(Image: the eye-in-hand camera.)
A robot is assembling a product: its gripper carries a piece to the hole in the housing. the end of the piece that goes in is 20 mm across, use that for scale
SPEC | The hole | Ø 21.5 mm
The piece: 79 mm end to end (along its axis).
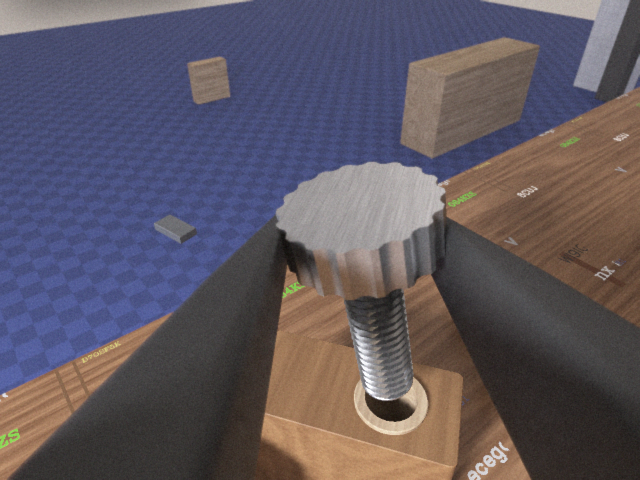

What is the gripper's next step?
Tilt the piece's tail end 11° right, pivoting on its bottom. Move the piece 2.4 mm right and 4.6 mm away from the camera. Then guide it straight in.

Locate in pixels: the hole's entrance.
(391, 397)

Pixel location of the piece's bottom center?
(387, 379)

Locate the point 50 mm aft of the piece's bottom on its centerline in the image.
(370, 279)

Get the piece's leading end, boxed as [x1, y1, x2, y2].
[363, 360, 411, 400]

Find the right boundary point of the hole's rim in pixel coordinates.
(417, 403)

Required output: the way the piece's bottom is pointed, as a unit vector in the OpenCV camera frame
[0.19, 0.81, 0.56]

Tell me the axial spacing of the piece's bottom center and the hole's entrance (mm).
17.4 mm

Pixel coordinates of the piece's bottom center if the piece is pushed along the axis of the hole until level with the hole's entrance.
(383, 406)

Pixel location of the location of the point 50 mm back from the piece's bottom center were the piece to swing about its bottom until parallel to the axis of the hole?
(401, 281)

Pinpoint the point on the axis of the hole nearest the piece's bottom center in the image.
(395, 371)

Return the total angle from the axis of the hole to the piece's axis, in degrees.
11°
